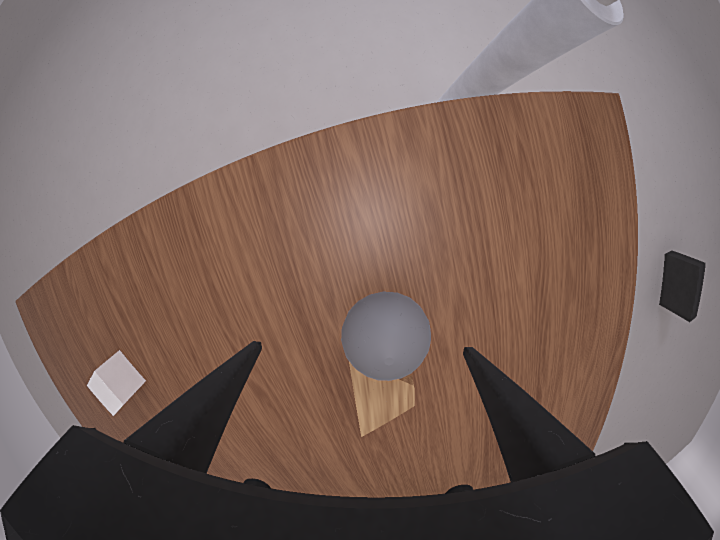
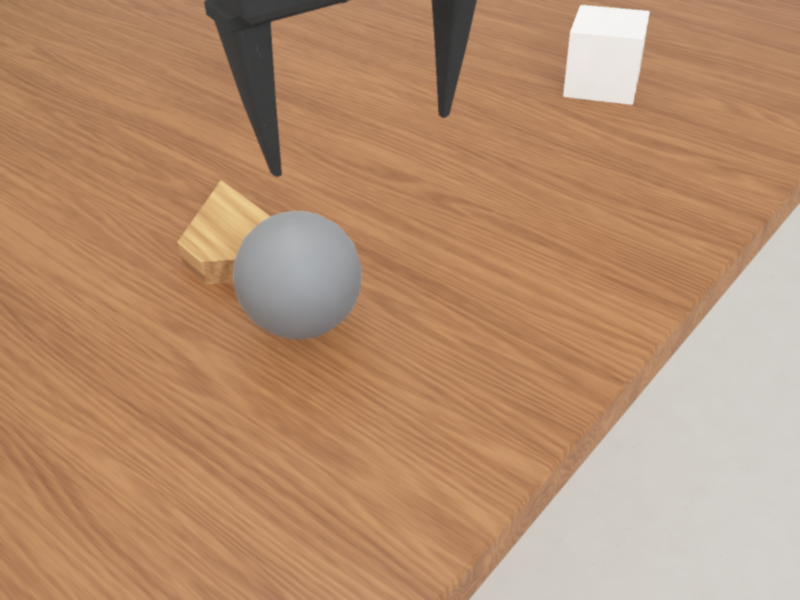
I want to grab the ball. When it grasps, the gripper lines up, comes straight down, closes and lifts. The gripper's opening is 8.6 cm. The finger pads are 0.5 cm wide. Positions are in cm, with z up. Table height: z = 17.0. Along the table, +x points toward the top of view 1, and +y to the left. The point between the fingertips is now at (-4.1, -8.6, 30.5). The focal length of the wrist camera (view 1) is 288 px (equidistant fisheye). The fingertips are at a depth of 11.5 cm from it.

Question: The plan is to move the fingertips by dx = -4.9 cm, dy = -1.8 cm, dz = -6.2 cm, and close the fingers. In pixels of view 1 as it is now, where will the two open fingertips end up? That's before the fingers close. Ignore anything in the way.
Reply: (326, 360) and (450, 361)

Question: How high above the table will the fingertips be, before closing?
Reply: 7.3 cm

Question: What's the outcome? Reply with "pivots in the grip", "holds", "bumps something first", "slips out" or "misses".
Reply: misses

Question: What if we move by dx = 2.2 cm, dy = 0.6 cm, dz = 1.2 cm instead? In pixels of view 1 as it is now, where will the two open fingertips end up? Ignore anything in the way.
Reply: (229, 310) and (466, 317)
